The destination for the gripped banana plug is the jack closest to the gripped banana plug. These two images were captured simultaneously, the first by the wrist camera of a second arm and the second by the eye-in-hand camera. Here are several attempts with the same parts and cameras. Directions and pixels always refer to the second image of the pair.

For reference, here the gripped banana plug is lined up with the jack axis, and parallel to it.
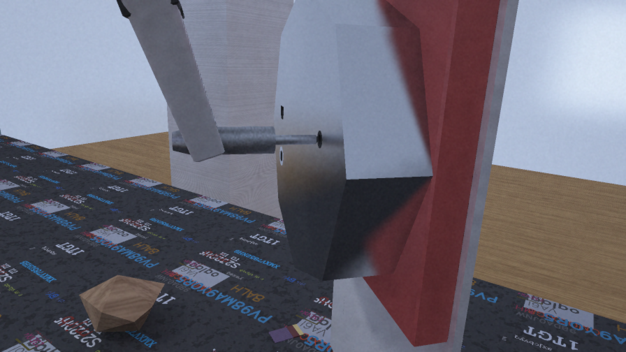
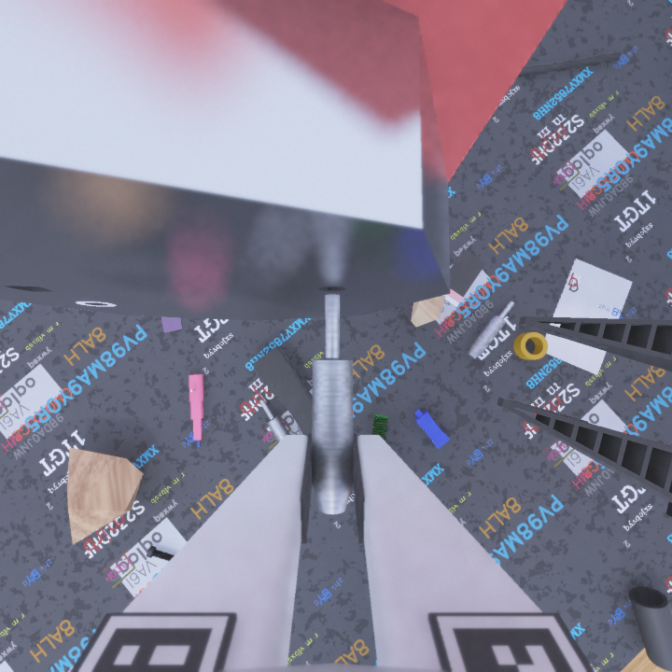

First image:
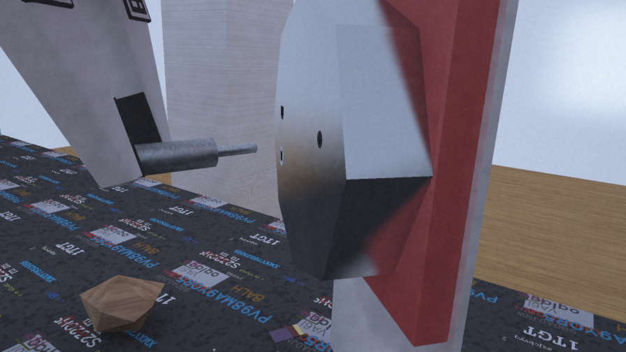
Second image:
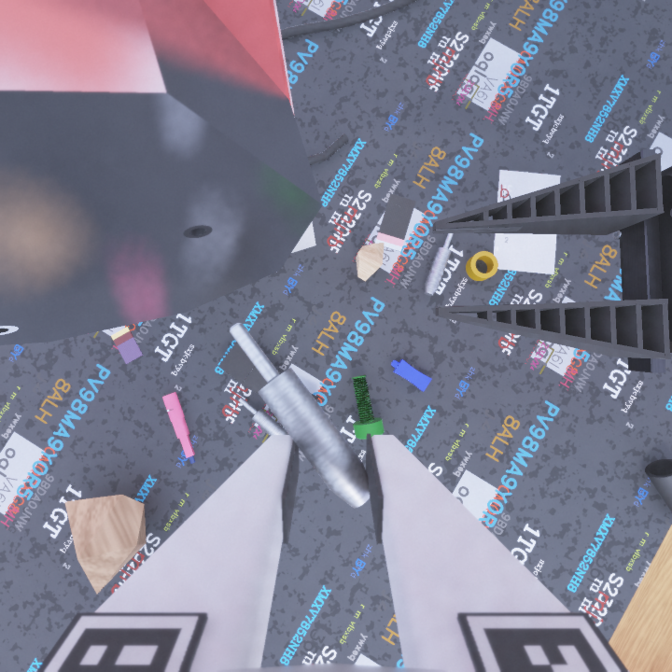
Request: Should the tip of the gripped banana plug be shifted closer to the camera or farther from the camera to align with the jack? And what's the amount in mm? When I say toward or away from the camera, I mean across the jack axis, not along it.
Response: Closer, 2 mm

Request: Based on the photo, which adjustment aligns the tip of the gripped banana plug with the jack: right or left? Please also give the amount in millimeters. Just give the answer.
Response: Left, 2 mm

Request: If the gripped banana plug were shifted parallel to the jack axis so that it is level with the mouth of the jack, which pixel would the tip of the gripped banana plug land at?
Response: (207, 233)

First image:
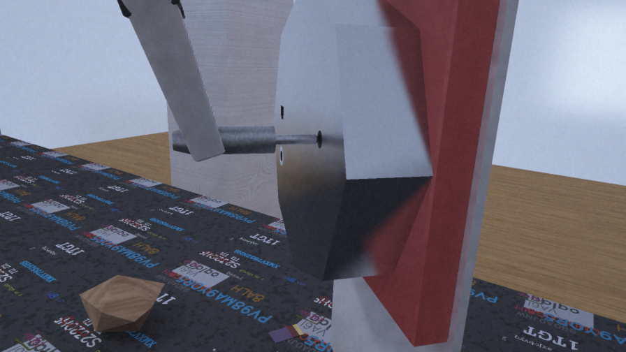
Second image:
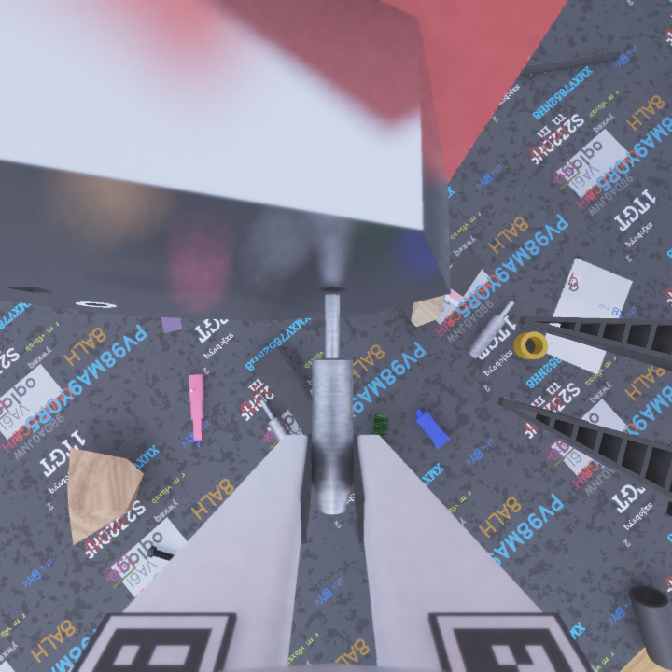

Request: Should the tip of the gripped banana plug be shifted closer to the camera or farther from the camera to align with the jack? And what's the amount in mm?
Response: 0 mm

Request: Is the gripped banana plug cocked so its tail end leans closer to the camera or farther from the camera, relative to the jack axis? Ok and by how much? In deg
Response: 0 degrees

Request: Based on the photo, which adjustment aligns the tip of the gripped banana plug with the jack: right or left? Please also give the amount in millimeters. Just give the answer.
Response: 0 mm

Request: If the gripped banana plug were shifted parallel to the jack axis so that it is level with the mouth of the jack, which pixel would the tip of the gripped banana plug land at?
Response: (332, 289)

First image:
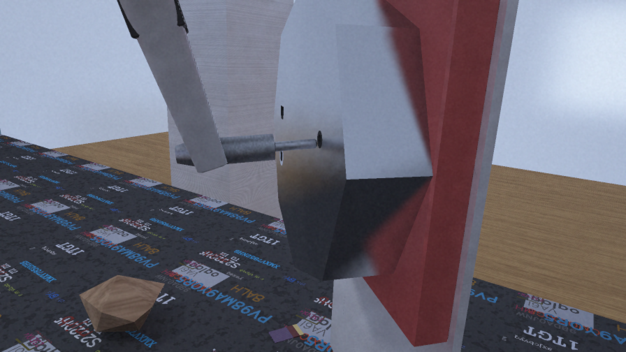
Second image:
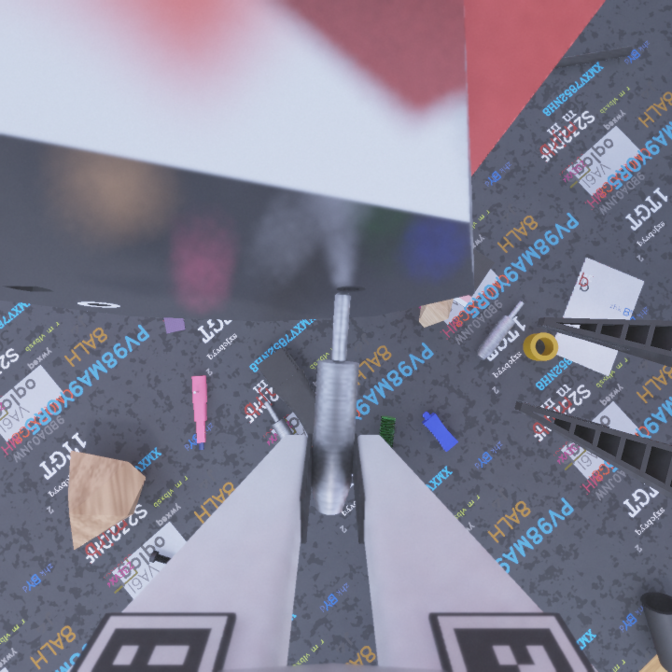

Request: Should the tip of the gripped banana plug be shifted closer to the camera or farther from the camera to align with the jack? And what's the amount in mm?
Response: Closer, 2 mm

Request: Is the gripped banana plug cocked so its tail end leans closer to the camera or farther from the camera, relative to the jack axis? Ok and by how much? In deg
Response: Farther, 4 degrees

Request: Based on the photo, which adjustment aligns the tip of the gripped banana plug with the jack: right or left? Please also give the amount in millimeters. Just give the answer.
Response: Right, 2 mm

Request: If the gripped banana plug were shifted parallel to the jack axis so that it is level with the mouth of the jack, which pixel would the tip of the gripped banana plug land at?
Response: (342, 290)

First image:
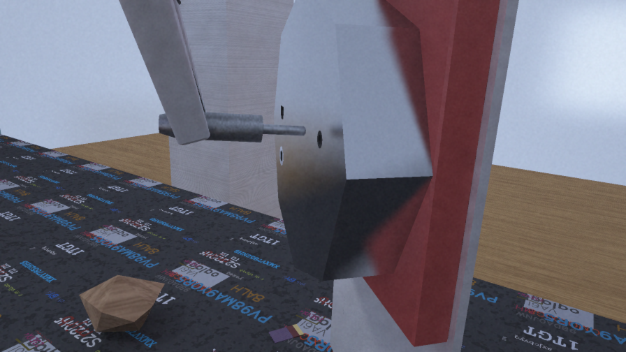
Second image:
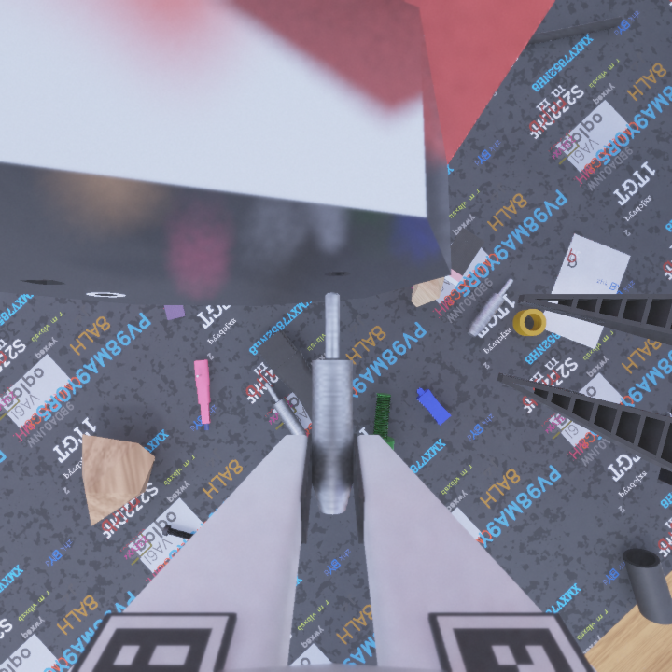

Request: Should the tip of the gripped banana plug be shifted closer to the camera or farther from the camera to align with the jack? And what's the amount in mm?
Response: Farther, 3 mm

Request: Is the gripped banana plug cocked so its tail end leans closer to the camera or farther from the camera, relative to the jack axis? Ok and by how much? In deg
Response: Closer, 3 degrees

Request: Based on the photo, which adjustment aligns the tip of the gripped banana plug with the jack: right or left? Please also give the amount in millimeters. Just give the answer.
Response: Right, 2 mm

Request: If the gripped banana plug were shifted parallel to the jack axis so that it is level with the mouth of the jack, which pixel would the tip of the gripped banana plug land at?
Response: (331, 271)
